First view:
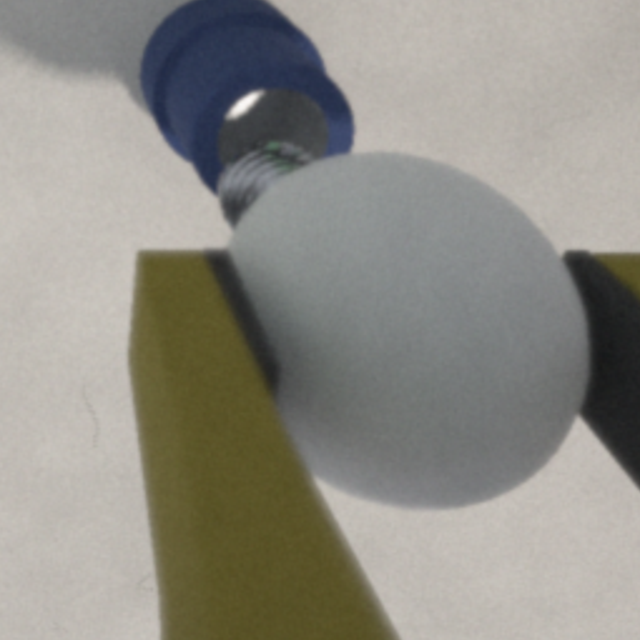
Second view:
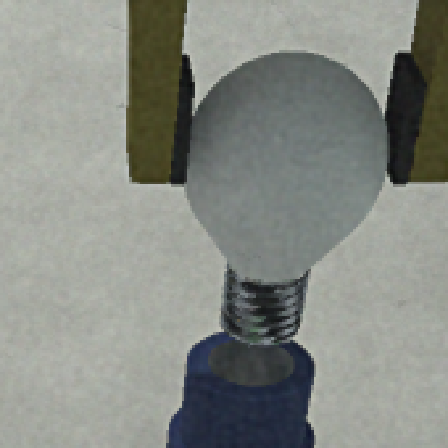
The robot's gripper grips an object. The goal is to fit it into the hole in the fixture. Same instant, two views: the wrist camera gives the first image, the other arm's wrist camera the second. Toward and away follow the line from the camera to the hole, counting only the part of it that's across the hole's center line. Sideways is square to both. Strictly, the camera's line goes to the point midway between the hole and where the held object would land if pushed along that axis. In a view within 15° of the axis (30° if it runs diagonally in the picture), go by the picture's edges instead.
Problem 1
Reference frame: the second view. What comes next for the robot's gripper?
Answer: Swing the object's rear end 7° away from the camera, pivoting on its leading end. Shift the object 0.6 mm left and 5.0 mm toward the camera. Then slide it straight in.
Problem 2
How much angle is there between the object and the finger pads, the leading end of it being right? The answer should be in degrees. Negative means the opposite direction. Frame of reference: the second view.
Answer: 1
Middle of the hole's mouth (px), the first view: [273, 140]
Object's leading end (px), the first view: [269, 189]
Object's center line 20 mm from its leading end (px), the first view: [334, 261]
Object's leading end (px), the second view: [260, 323]
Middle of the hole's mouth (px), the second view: [250, 362]
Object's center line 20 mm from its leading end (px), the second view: [274, 225]
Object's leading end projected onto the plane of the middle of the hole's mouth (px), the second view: [256, 346]
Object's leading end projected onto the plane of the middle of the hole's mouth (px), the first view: [258, 173]
